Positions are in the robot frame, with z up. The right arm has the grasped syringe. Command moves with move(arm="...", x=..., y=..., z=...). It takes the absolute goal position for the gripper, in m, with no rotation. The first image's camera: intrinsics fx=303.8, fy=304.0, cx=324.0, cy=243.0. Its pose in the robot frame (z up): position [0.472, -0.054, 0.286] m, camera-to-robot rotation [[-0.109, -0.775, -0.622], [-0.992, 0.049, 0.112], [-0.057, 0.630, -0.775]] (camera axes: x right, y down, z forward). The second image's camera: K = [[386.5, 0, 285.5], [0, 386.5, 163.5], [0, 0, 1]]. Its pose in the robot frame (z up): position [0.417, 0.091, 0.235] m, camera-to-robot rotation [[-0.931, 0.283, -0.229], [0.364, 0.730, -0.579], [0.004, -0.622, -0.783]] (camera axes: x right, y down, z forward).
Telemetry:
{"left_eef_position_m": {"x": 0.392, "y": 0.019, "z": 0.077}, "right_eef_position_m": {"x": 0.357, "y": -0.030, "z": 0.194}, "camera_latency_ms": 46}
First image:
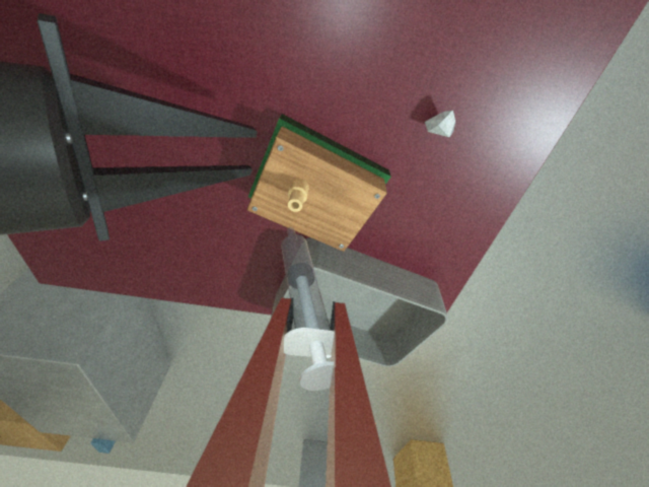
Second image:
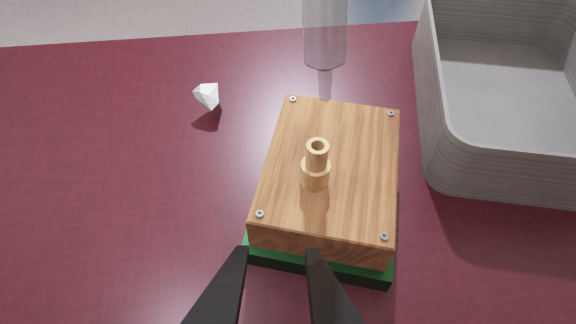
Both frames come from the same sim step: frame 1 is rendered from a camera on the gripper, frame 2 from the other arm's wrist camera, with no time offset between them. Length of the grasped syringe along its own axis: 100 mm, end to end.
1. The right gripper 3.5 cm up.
move(arm="right", x=0.357, y=-0.030, z=0.229)
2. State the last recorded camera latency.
46 ms
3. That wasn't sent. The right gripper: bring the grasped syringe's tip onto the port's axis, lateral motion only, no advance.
move(arm="right", x=0.358, y=-0.030, z=0.194)
